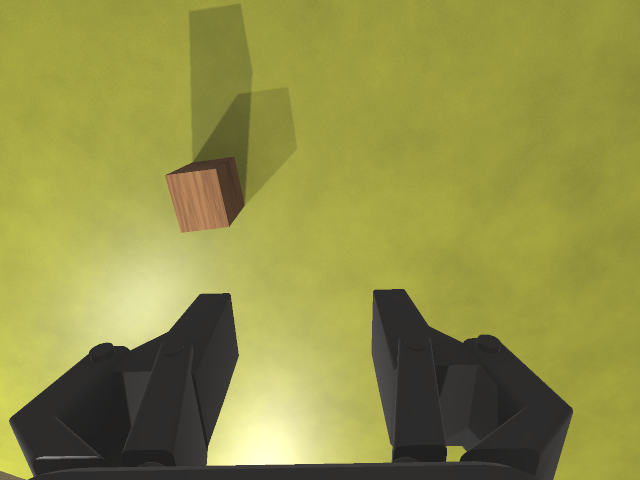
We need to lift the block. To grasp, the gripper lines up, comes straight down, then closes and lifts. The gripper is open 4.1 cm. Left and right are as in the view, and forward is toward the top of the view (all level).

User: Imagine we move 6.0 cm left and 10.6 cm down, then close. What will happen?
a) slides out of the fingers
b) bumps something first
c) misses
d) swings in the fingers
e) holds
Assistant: e

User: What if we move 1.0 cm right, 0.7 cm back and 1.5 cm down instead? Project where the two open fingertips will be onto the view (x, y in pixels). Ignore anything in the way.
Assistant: [274, 319] and [393, 316]

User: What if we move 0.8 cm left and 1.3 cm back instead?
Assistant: [213, 362] and [344, 359]
